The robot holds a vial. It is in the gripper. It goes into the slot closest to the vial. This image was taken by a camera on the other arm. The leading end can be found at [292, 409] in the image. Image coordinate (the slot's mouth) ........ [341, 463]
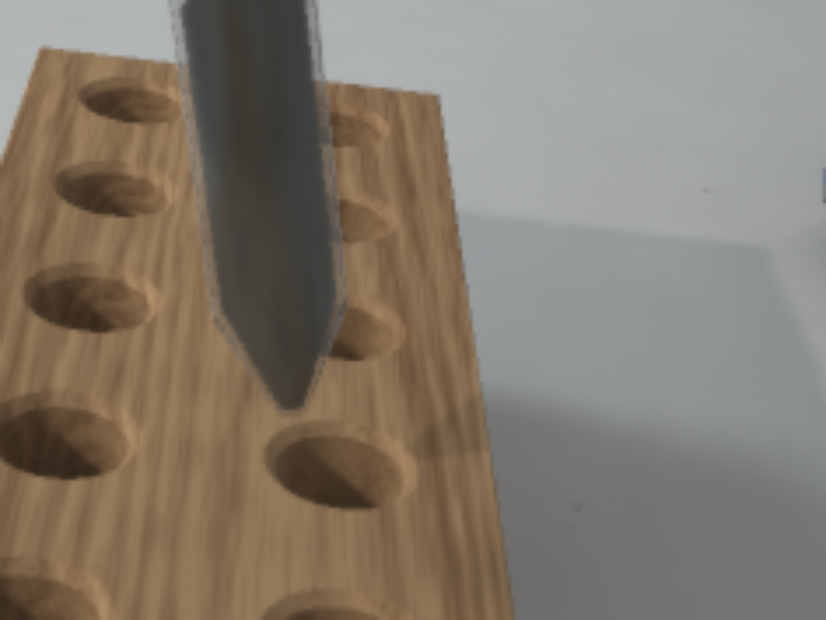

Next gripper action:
Tilt the vial's rear end 13 degrees right, pivoting on its leading end. Move the vial 6.1 mm right and 7.5 mm to the far side. Then push it straight in.
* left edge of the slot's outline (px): [276, 453]
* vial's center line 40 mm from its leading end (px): [249, 55]
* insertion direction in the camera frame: [-0.13, 0.89, 0.43]
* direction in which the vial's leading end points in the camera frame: [0.09, 0.89, 0.44]
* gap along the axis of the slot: 10.7 mm
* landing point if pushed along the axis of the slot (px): [279, 493]
